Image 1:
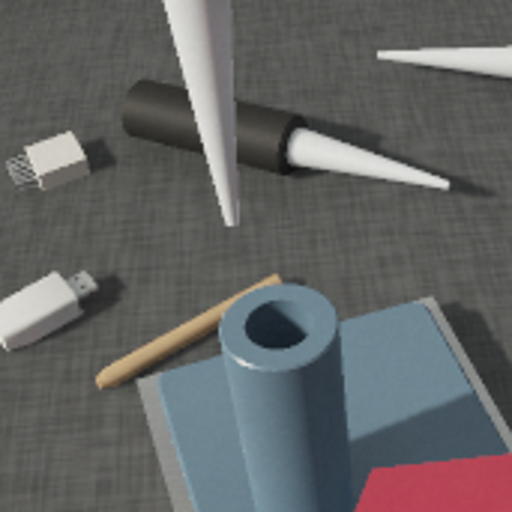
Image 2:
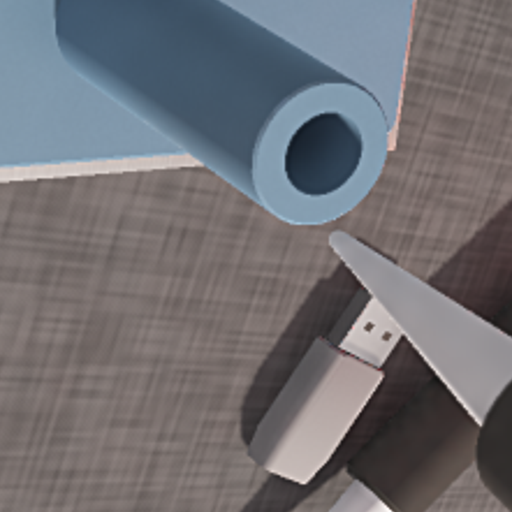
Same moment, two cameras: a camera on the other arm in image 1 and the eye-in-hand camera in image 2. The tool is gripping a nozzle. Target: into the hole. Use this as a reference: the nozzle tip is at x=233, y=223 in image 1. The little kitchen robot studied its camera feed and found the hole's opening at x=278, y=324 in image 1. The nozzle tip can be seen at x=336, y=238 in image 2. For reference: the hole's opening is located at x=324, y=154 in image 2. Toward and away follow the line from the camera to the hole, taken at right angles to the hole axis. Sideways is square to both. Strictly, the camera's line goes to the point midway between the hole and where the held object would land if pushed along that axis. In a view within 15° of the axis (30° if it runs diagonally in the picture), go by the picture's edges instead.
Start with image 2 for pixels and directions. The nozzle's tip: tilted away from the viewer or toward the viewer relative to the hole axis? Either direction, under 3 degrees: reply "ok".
Away

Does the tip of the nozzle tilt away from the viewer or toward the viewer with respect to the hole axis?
Away

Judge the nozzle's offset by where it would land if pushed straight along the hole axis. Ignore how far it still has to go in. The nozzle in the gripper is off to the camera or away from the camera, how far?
To the camera, 5 mm.

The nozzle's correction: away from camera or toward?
Away from the camera.

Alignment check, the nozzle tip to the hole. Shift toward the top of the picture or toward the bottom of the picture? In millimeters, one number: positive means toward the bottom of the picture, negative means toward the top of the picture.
-8

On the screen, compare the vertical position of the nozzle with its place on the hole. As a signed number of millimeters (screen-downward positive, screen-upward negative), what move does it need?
-8 mm

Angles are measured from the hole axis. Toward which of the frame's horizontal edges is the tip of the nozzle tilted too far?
Toward the top edge

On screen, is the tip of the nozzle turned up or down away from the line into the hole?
up
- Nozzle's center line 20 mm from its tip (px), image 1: x=215, y=114
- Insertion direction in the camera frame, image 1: [-0.03, 0.68, 0.74]
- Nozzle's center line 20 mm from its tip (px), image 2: x=418, y=310
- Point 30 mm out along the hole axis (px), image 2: x=465, y=247
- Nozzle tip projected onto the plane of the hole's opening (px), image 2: x=262, y=186
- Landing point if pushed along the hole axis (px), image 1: x=244, y=296

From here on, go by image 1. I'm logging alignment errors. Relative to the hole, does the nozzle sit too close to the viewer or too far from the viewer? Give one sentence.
It sits too far from the viewer.

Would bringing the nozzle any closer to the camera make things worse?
No
